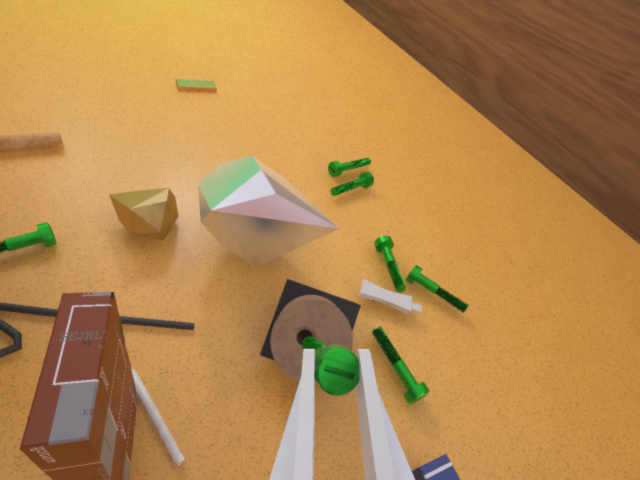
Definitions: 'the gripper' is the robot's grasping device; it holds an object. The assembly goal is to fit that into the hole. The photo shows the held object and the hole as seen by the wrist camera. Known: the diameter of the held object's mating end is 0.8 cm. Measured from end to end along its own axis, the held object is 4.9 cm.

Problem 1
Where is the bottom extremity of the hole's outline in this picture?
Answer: x=304, y=346
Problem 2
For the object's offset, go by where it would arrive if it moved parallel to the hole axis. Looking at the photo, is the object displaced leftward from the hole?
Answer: No
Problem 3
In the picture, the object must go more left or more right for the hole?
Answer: More left
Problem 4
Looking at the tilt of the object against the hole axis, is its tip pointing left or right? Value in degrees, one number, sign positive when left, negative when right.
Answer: 10
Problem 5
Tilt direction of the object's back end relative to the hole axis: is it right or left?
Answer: right
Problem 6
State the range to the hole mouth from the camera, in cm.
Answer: 20.1 cm
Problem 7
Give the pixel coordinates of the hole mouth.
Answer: x=304, y=338
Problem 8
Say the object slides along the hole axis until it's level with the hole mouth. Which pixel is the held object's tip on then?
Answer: x=309, y=335
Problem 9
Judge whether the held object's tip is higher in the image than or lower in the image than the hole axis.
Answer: higher
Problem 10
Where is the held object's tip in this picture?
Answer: x=310, y=345
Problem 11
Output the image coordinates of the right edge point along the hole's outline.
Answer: x=313, y=338
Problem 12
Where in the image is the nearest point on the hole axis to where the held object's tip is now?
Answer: x=304, y=348
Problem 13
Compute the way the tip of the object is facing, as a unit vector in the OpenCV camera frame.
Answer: [-0.22, 0.09, 0.97]
